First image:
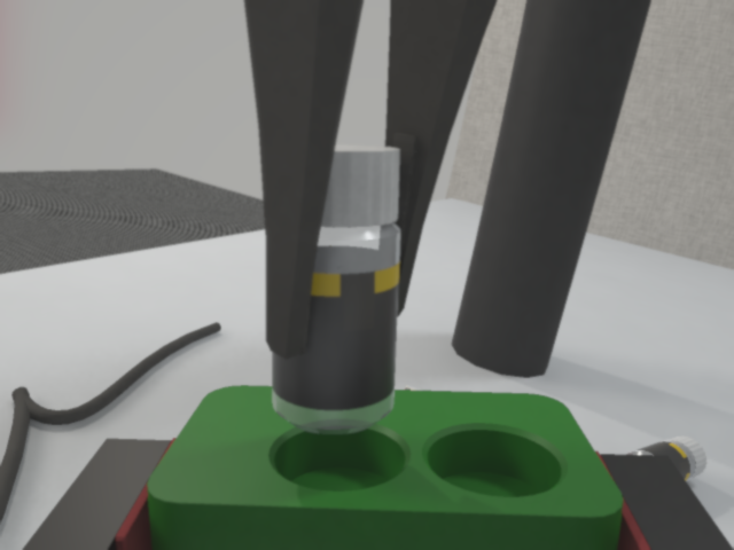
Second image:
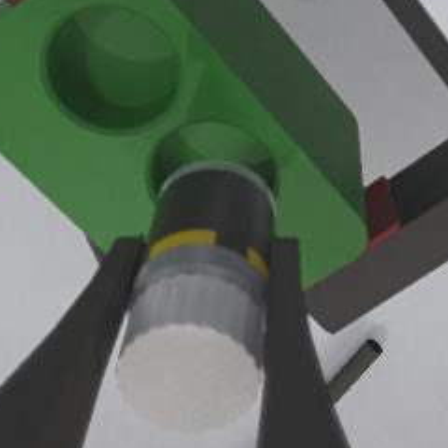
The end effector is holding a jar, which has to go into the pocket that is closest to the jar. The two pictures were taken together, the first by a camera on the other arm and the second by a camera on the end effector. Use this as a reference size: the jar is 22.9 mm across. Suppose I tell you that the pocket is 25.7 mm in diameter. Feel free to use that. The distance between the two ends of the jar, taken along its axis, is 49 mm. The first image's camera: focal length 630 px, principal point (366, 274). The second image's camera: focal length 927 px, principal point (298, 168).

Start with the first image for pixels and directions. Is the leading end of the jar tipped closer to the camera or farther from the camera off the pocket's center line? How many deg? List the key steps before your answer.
Leading end at (333, 410)
30 mm back along its center line: (335, 256)
If it were straight, that would be at (333, 255)
The difference has a component of 0.3 px closer to the camera
At about 1.16 px/mm, that's 0.3 / 1.16 = 0.3 mm
Its back end leans asin(0.3 / 30) = 1° that way, so its leading end points farther from the camera
Answer: 1° farther

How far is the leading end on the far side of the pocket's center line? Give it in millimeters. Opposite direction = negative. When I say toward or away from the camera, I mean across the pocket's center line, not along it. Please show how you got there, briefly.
The first image: leading end at (333, 410), pocket at (340, 451)
The second image: leading end at (217, 205), pocket at (212, 180)
Let g be the gap along the axis, d the offset away from the first image's camera, and s the offset to the right in the first image
s ≈ -1.3 mm
In the first image it looks 7.5 mm out along the axis: 0.87 g + 0.49 d = 7.5
In the second image it looks 1.9 mm across the axis (right is positive): -0.59 d - 0.8 s = 1.9
Solving: g = 9.4 mm, d = -1.5 mm
Answer: -1.5

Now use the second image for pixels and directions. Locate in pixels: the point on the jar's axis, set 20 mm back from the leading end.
(207, 265)

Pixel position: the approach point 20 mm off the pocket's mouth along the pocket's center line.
(202, 236)

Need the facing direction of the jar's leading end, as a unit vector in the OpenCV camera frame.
[0.02, -0.50, 0.87]

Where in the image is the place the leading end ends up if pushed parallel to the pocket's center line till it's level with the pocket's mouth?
(222, 180)

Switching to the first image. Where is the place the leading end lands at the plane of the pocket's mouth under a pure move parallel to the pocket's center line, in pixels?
(333, 455)

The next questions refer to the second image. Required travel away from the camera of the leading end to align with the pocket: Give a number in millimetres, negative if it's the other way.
0.4

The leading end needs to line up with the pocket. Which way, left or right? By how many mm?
1.9 mm left

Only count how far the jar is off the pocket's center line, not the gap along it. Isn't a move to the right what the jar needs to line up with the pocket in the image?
No
